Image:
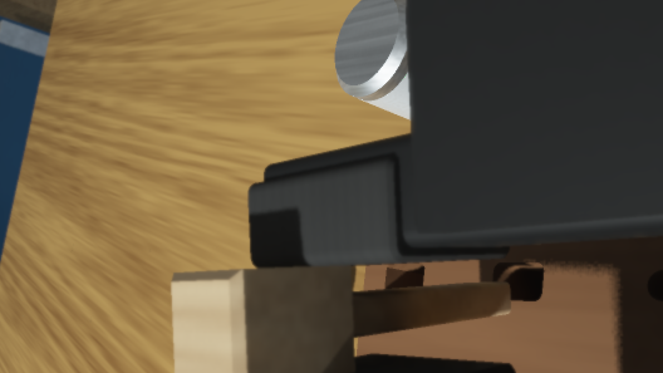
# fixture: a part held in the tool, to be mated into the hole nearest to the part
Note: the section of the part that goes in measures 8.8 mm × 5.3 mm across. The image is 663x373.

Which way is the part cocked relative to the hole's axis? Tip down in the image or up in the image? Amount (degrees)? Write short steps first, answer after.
Tip at (487, 297)
50 mm back along its center line: (250, 325)
If it were straight, that would be at (226, 252)
The difference has a component of 64.4 px down in the image
At about 8.78 px/mm, that's 64.4 / 8.78 = 7.3 mm
Its tail end leans asin(7.3 / 50) = 8° that way, so its tip points up in the image
Answer: 8 degrees up
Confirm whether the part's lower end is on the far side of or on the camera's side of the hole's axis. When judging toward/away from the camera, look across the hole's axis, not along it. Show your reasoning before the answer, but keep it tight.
Tip at (487, 297), hole at (517, 281)
Gap along the axis ≈ 4.9 mm
Pushed straight in, it lands at (504, 301)
Its miss has a component of 8.5 px away from the camera
Scale that way ≈ 4.96 px/mm
Offset = 8.5 / 4.96 = 1.7 mm
Answer: far side
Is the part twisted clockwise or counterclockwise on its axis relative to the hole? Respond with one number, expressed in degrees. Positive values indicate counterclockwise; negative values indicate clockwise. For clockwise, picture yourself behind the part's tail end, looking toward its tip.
3
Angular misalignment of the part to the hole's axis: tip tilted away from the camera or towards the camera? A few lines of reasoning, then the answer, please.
Tip at (487, 297)
50 mm back along its center line: (250, 325)
If it were straight, that would be at (226, 252)
The difference has a component of 30.1 px towards the camera
At about 4.65 px/mm, that's 30.1 / 4.65 = 6.5 mm
Its tail end leans asin(6.5 / 50) = 7° that way, so its tip points away from the camera
Answer: away
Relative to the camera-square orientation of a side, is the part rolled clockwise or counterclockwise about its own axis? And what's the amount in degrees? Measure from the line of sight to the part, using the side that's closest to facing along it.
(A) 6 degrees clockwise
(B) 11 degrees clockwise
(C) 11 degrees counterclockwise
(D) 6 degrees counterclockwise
A
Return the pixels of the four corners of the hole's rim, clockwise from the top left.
(494, 262), (544, 262), (541, 302), (490, 299)
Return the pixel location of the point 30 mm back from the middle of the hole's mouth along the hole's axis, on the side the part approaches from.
(391, 254)
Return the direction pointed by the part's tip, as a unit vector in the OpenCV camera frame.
[0.69, -0.02, 0.73]
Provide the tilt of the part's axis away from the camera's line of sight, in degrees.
31
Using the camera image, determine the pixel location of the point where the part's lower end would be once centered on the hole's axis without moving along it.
(499, 277)
